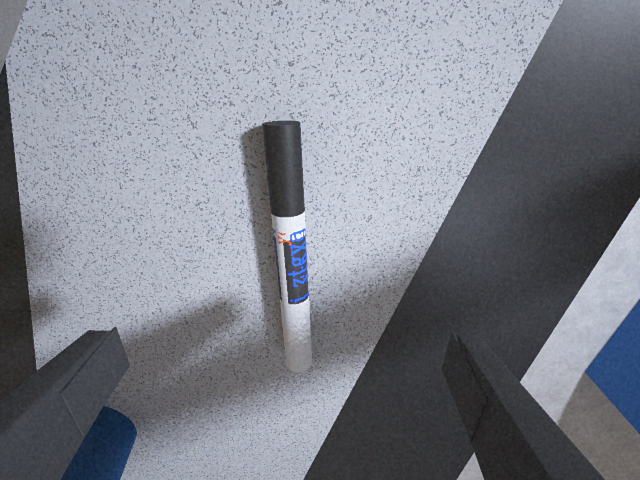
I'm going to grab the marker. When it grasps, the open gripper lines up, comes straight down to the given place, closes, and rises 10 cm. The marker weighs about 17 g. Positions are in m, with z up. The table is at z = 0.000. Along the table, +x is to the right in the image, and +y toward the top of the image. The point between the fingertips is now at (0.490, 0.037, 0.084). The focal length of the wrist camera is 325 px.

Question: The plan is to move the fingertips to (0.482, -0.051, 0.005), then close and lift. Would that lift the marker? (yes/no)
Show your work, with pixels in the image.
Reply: Open fingertips: (219, 356) and (366, 357)
Their height above the table: 0.005 m
Way in: clear.
The fingers overlap it by 0.011 m from their tips.
Width at the pads: 0.015 m
Once gripped, the pads press on it head-on.
Weight: about 17 g
Center of mass: (292, 264), 0.068 m horizontally from the middle of where it's gripped
The pads can hold that.
Answer: yes

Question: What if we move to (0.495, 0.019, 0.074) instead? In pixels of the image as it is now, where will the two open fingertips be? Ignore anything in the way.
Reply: (171, 361) and (442, 365)

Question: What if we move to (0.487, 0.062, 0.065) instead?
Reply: (126, 237) and (430, 241)
